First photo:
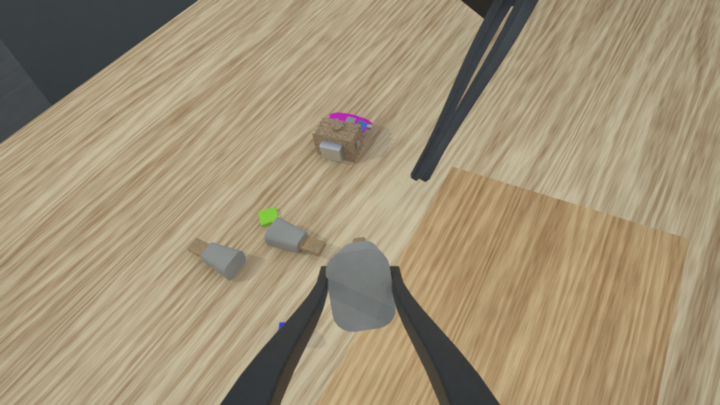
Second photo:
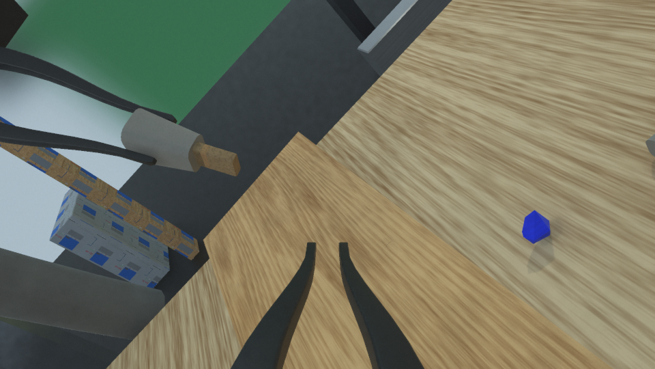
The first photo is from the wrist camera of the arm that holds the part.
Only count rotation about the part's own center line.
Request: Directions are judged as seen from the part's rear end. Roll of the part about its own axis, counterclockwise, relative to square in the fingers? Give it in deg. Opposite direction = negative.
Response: 8.5
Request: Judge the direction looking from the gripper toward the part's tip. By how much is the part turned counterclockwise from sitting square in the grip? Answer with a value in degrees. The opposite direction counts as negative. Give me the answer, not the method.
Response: 8.5
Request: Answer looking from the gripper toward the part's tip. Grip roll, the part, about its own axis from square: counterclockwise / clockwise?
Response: counterclockwise
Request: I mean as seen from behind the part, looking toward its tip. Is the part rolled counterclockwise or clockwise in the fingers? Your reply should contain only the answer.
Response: counterclockwise
